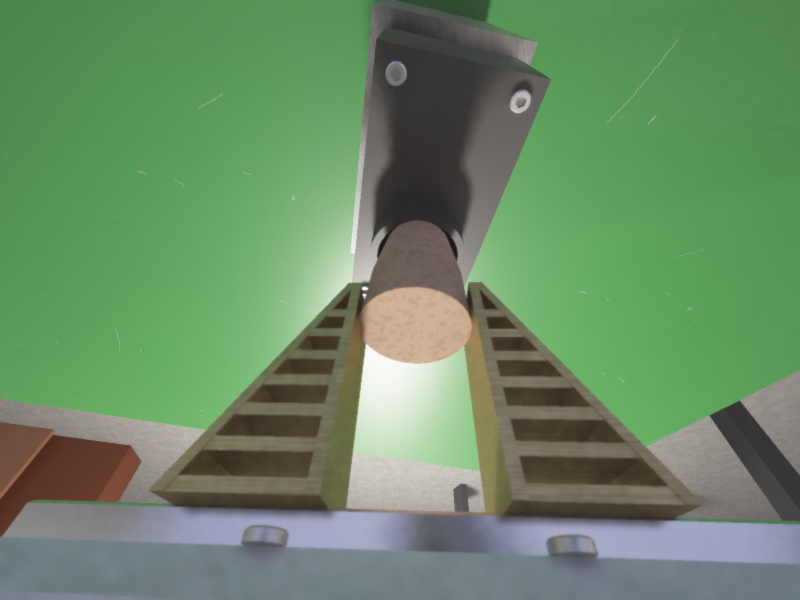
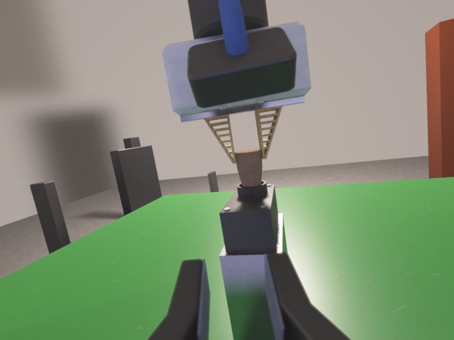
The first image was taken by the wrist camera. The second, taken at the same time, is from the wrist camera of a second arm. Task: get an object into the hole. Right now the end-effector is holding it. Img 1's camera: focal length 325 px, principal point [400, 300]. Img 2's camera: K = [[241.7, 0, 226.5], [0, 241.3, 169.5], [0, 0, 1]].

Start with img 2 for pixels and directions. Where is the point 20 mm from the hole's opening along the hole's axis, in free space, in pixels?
[248, 164]

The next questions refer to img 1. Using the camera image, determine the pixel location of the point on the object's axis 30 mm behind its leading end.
[414, 320]

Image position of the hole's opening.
[417, 258]

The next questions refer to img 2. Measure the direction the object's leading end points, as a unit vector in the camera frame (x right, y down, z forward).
[0.13, 0.98, 0.16]

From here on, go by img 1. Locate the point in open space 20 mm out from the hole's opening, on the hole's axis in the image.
[417, 302]

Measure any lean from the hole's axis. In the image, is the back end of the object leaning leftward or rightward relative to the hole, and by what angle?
Leftward, 2°

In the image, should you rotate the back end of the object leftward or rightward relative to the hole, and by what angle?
Rightward, 2°

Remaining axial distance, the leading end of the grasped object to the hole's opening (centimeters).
0.0 cm

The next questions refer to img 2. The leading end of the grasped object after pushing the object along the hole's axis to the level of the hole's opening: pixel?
[251, 184]

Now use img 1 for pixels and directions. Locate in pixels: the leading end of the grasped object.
[417, 248]

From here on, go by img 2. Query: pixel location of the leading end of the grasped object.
[251, 184]

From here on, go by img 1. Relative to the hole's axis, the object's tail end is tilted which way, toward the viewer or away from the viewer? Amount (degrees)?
Toward, 1°

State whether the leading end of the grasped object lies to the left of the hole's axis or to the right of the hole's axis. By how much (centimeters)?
0.0 cm

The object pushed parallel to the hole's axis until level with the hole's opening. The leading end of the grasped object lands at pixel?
[417, 247]

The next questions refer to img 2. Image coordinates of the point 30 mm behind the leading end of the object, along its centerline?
[248, 153]

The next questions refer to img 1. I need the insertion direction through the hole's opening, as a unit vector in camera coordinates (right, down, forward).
[0.03, -0.69, 0.73]

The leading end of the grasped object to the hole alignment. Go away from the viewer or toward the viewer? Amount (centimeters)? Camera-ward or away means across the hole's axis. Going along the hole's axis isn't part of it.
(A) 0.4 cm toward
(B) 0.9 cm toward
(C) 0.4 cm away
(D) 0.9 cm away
C

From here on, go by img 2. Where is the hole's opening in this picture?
[251, 183]

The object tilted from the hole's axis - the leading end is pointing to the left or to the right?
Left

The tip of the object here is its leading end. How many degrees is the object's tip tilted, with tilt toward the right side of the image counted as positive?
-2°
